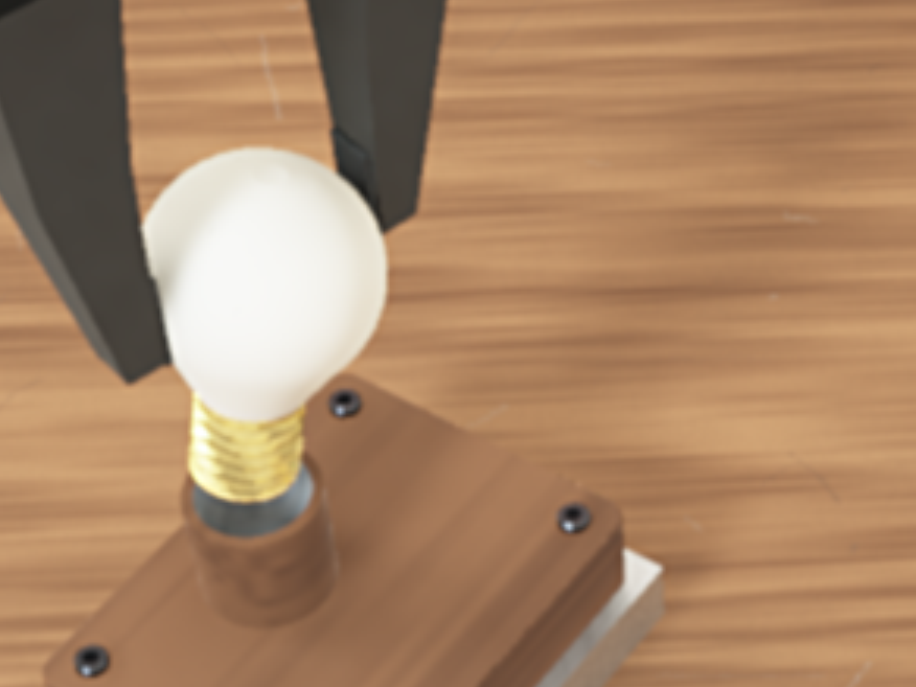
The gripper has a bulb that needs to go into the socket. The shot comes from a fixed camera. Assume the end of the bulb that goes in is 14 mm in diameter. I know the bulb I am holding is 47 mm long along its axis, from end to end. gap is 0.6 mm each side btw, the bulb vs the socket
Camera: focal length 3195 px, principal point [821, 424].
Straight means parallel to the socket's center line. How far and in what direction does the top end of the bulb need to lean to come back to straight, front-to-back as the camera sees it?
5° toward the camera
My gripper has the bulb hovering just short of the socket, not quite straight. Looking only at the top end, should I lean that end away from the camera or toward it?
Toward the camera.
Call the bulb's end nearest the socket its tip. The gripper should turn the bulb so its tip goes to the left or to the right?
So the tip goes to the right.
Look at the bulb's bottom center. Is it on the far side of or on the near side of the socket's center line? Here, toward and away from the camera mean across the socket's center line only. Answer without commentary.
Far side
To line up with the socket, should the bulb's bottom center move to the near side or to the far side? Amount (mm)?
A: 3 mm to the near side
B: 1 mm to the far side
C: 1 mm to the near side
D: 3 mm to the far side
C
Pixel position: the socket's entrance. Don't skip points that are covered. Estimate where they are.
[252, 491]
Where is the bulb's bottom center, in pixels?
[244, 467]
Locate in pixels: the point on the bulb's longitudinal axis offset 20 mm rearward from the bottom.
[254, 347]
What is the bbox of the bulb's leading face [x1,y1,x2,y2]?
[190, 432, 297, 503]
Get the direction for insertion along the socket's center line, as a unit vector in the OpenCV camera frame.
[0.00, 0.66, 0.75]
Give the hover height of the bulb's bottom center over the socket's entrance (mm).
4
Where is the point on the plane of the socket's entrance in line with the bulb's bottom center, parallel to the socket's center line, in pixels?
[248, 487]
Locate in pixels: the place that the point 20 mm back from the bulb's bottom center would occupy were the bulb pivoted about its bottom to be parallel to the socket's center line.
[222, 361]
